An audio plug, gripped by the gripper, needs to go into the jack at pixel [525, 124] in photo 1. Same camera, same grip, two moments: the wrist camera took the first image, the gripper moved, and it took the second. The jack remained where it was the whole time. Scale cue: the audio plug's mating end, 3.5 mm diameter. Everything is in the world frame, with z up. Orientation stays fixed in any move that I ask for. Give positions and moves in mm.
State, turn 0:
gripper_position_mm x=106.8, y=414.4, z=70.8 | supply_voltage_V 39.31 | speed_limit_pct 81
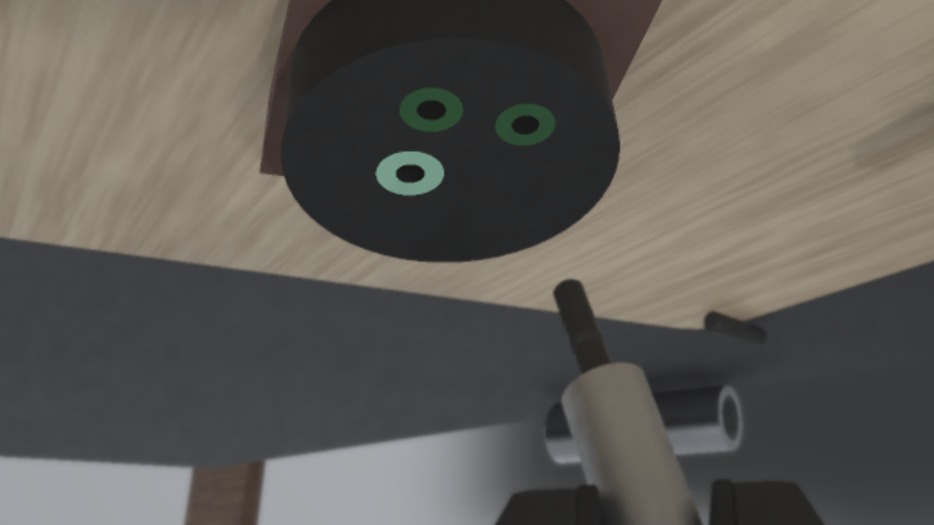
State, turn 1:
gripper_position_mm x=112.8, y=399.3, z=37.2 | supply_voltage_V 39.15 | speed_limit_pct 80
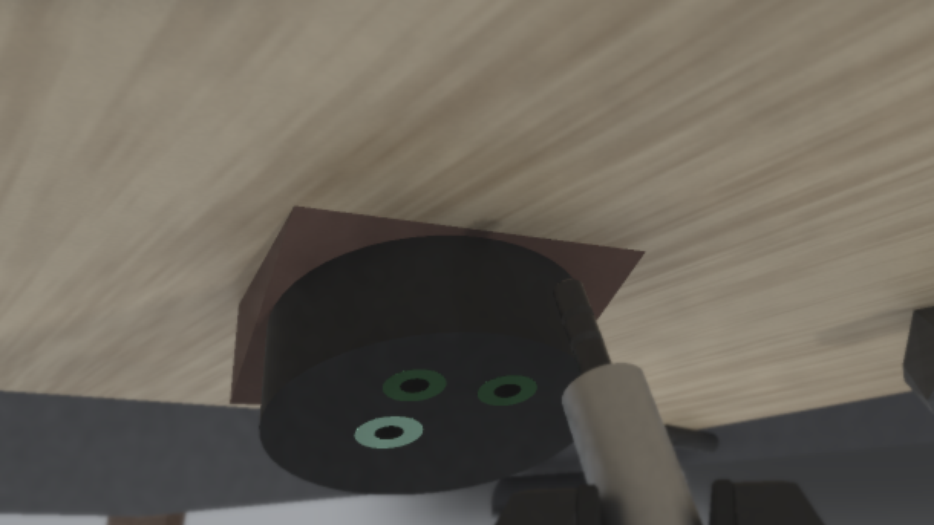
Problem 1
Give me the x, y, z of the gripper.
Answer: x=112.8, y=399.3, z=37.2
